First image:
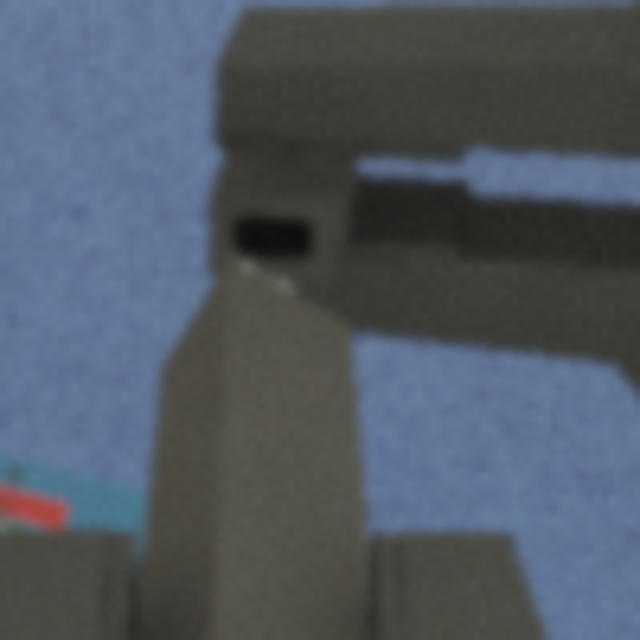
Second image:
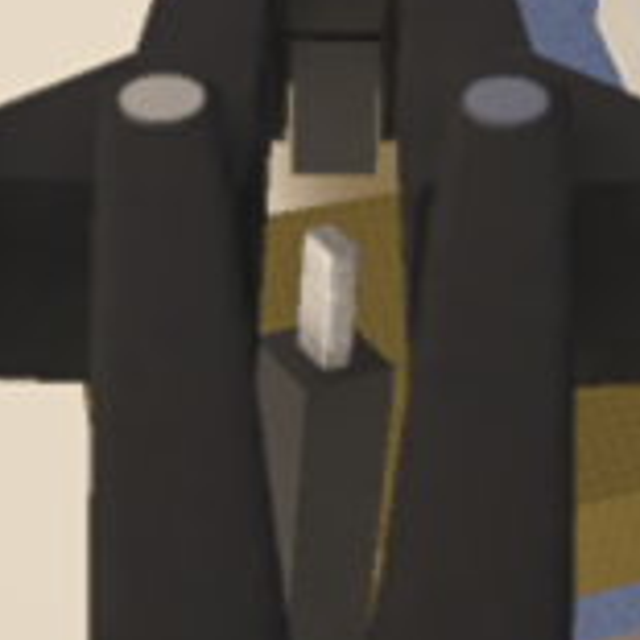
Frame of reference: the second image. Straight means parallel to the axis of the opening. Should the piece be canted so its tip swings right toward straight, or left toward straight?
Left
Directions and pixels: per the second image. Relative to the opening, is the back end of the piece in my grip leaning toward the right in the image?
No
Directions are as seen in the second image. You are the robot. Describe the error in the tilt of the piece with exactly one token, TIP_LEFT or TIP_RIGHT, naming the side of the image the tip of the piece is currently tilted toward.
TIP_RIGHT
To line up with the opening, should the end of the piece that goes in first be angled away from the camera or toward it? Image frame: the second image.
toward
